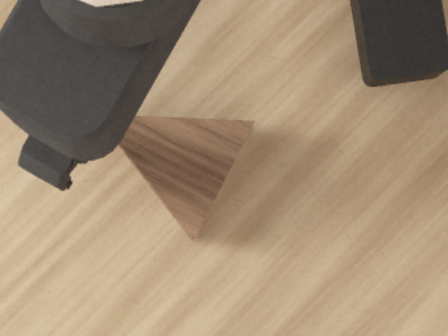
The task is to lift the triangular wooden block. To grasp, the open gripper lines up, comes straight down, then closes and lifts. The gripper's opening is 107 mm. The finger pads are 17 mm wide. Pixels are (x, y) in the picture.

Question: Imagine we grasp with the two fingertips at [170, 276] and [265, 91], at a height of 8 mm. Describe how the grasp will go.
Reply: It's held firmly, and lifts cleanly.
